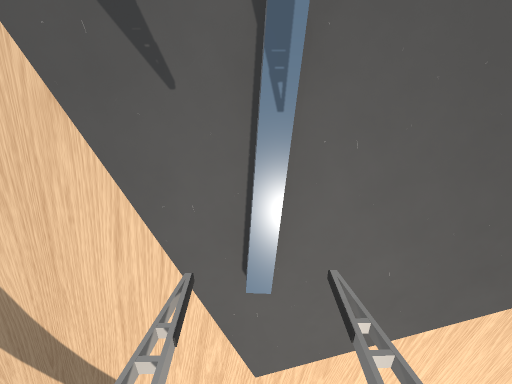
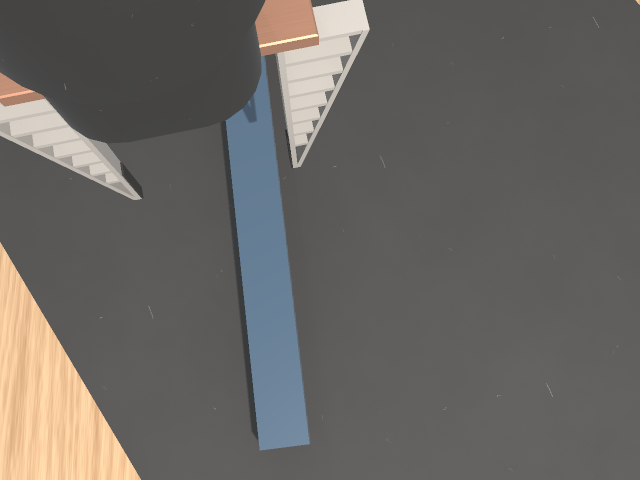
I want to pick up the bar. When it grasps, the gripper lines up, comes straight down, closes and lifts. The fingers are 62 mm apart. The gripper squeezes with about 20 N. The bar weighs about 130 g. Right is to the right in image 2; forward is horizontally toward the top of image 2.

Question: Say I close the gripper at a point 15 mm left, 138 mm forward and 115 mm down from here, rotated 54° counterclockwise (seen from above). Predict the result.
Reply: A finger catches its edge, and pushes it aside.
